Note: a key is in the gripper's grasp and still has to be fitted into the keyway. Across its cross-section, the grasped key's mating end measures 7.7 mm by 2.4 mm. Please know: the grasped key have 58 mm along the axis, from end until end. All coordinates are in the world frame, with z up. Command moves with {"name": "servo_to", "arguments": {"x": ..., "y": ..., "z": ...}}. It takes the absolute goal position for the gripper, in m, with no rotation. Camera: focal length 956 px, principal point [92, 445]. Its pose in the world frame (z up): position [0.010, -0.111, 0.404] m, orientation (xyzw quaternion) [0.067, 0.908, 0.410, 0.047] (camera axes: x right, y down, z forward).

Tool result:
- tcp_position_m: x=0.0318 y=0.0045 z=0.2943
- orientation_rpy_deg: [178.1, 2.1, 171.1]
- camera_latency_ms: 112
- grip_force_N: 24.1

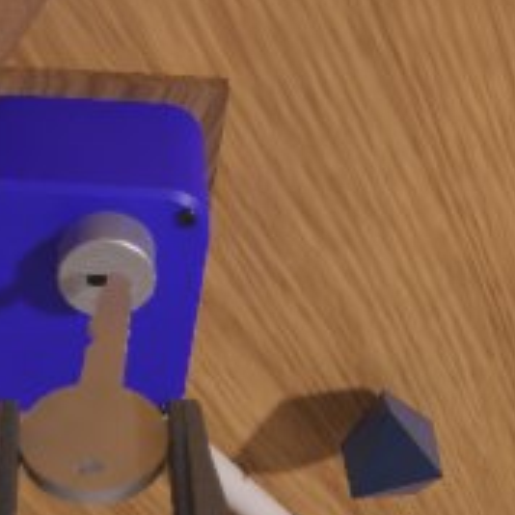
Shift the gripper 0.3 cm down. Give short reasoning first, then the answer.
Now at x=0.0318 y=0.0045 z=0.2943
Move by x=0.0000 y=0.0000 z=-0.0030
x: 0.0318 + 0.0000 = 0.0318
y: 0.0045 + 0.0000 = 0.0045
z: 0.2943 - 0.0030 = 0.2913
Answer: {"name": "servo_to", "arguments": {"x": 0.0318, "y": 0.0045, "z": 0.2913}}
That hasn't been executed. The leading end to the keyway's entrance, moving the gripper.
{"name": "servo_to", "arguments": {"x": 0.0344, "y": 0.0103, "z": 0.2878}}
